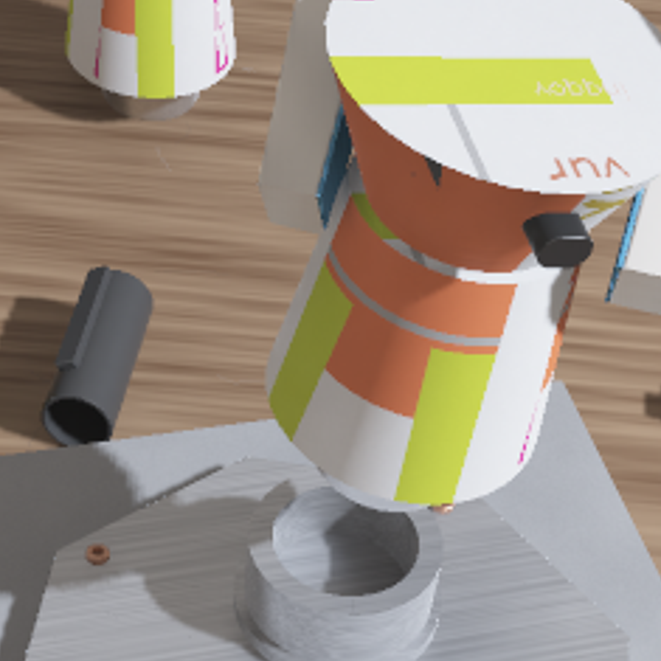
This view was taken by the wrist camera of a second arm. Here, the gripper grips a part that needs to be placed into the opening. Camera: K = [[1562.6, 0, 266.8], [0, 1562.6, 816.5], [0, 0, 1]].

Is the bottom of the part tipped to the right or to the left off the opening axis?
Left
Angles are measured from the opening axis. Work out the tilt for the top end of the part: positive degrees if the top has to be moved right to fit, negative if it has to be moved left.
-6.3°
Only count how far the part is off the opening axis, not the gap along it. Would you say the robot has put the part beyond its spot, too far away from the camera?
No
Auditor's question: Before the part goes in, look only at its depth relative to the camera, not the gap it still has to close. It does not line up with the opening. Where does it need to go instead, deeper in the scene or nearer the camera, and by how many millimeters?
Deeper in the scene, 1 mm
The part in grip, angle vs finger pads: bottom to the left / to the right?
Left
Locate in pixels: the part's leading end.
(384, 454)
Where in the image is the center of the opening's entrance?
(345, 539)
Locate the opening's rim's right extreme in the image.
(419, 551)
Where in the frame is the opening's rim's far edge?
(354, 486)
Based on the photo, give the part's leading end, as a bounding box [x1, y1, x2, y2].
[311, 399, 456, 511]
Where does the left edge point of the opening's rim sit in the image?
(273, 527)
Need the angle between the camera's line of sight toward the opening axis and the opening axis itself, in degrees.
43.0°
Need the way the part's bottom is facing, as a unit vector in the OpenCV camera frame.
[-0.17, 0.50, 0.85]
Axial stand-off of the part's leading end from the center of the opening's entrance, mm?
24 mm
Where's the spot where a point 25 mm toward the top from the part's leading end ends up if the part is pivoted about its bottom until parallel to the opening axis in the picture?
(404, 340)
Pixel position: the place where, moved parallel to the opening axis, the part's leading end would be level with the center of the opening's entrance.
(368, 548)
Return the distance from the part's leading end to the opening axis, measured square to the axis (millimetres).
5 mm
